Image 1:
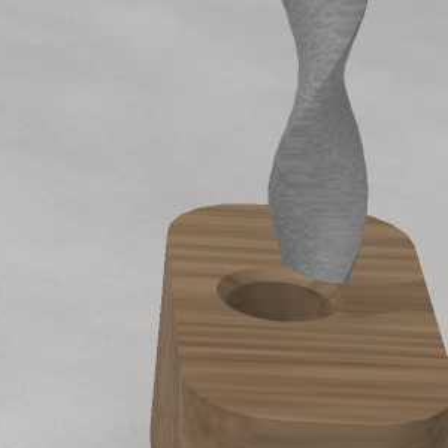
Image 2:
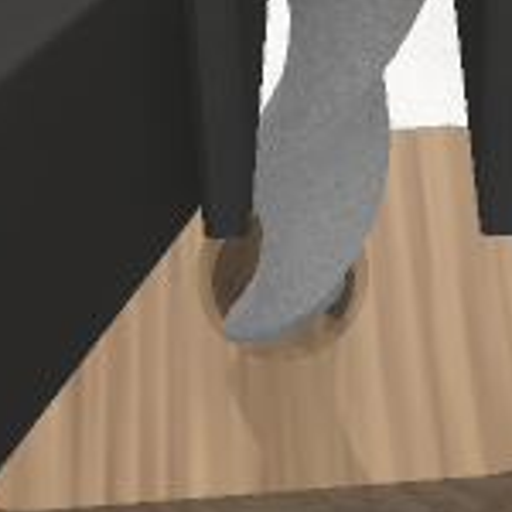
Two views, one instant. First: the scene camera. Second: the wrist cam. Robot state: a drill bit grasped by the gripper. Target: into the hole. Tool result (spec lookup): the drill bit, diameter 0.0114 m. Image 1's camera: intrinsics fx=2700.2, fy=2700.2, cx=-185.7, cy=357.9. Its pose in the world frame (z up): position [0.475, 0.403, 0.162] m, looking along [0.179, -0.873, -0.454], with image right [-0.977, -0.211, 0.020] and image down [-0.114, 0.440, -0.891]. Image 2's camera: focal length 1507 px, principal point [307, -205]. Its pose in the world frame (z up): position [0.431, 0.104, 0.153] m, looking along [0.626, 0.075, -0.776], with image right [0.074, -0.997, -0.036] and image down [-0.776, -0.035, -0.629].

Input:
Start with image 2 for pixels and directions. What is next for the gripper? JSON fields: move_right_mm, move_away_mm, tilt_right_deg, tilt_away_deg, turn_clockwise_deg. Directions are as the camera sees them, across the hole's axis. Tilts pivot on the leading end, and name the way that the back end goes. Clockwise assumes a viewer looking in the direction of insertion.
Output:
{"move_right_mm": 0.1, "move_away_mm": 3.8, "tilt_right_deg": -7, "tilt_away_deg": -3, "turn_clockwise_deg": 0}
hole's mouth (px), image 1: [280, 294]
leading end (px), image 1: [315, 269]
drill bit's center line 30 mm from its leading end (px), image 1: [322, 14]
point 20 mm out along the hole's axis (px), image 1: [297, 134]
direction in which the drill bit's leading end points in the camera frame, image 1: [0.04, 0.94, 0.34]
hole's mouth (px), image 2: [282, 272]
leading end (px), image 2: [285, 301]
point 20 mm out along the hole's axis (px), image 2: [269, 169]
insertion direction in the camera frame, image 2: [0.04, 0.63, 0.78]
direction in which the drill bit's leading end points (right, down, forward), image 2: [-0.08, 0.68, 0.73]
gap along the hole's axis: 3.3 mm
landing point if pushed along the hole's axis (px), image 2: [287, 316]
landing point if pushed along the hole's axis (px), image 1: [312, 295]
